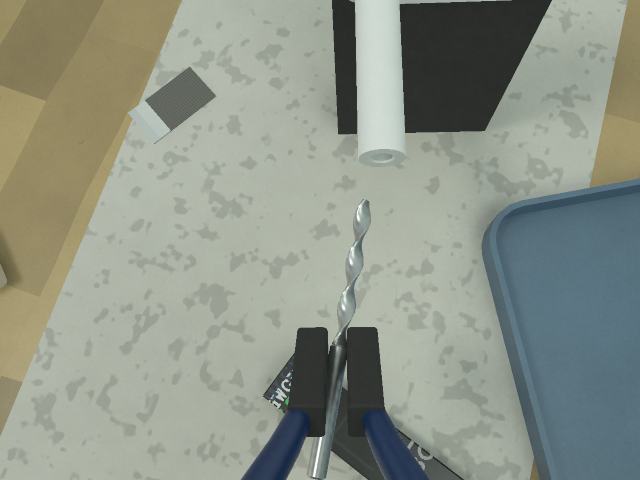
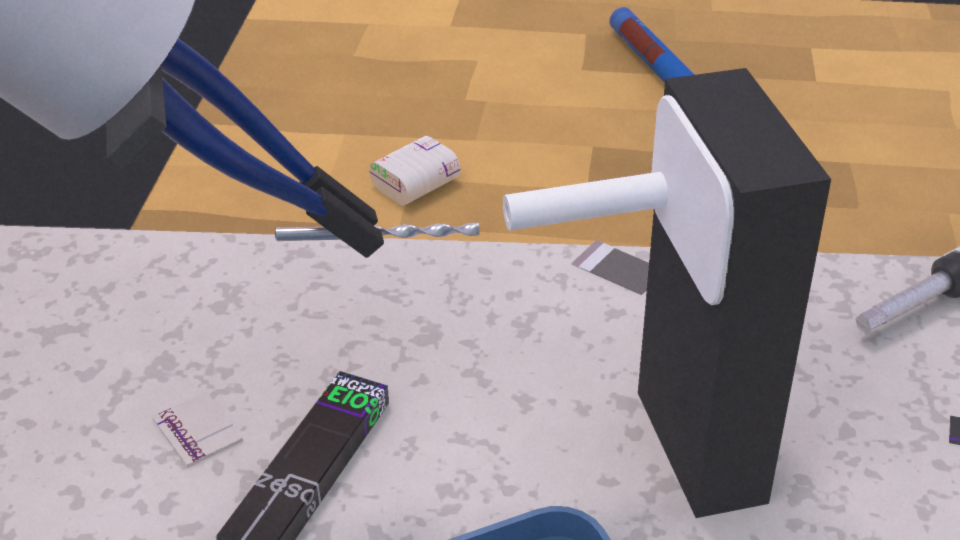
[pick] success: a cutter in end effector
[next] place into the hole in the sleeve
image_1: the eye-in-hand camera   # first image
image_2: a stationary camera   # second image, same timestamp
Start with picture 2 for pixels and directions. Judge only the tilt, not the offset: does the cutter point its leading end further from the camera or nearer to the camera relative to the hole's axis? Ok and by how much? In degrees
nearer, 8.3 deg
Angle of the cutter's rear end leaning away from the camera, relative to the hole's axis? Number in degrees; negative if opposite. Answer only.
+8.3
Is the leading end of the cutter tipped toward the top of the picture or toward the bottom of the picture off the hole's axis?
down
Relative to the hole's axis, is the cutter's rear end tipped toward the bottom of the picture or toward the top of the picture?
up
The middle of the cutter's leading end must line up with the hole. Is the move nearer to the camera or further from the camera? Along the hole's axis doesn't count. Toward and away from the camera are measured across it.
nearer
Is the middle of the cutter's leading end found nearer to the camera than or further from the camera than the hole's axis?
further
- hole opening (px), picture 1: [382, 158]
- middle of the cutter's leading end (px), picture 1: [365, 201]
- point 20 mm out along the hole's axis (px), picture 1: [384, 234]
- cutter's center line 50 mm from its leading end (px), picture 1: [331, 393]
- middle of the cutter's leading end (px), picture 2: [479, 229]
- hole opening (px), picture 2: [507, 212]
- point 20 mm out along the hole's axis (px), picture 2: [449, 221]
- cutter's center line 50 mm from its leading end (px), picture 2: [333, 233]
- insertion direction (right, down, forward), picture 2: [0.97, -0.15, 0.17]
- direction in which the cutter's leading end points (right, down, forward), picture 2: [1.00, -0.03, 0.03]
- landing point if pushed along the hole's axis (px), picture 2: [504, 225]
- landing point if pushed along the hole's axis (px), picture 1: [364, 170]
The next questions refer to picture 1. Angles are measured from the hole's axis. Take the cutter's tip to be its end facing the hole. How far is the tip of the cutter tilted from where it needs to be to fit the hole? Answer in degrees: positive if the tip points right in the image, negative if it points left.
+10.9°
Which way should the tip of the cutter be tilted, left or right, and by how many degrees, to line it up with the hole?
Left, 10.9 degrees
